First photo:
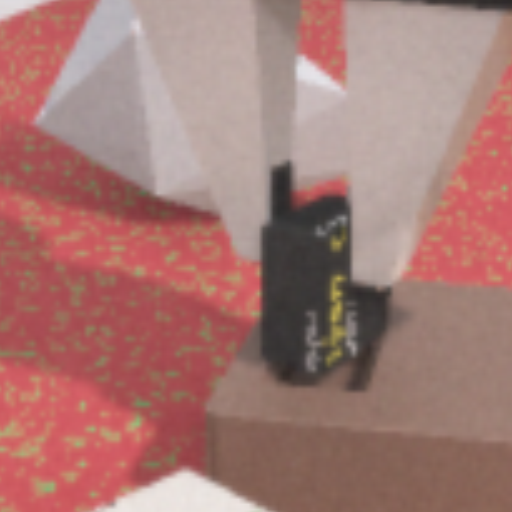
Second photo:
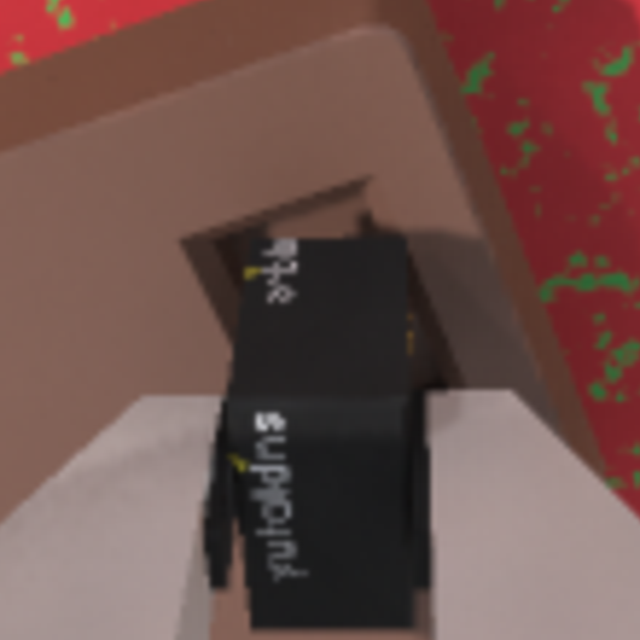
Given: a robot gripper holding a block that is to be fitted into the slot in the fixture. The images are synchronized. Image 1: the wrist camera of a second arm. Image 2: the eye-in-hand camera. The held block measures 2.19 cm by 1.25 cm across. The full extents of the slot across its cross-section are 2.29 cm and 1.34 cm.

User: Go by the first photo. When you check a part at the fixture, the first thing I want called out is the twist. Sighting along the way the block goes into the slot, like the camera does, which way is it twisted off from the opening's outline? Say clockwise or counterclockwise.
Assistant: clockwise
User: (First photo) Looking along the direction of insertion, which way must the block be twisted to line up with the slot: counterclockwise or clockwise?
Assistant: counterclockwise
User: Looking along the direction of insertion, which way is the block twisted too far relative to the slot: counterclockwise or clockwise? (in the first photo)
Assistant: clockwise
